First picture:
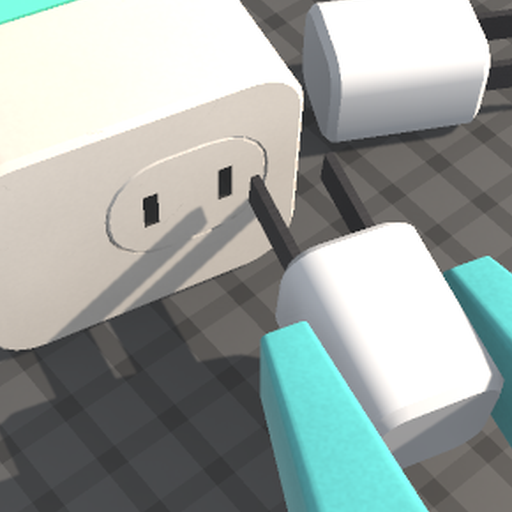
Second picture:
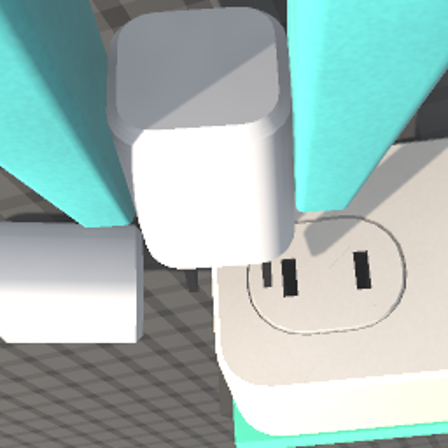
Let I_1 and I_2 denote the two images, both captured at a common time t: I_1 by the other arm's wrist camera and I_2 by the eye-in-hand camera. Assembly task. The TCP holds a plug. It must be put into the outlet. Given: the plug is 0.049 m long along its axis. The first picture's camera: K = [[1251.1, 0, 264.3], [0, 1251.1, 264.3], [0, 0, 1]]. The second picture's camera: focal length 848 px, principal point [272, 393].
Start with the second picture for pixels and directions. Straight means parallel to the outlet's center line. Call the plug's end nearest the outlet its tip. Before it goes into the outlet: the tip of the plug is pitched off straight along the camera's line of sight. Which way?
Toward the lens

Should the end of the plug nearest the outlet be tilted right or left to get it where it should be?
right

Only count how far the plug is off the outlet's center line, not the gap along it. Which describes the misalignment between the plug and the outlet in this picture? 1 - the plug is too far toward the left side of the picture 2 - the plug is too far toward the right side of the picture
1

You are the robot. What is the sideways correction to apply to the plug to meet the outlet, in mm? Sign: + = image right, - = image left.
+16 mm

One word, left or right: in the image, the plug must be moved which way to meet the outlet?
right
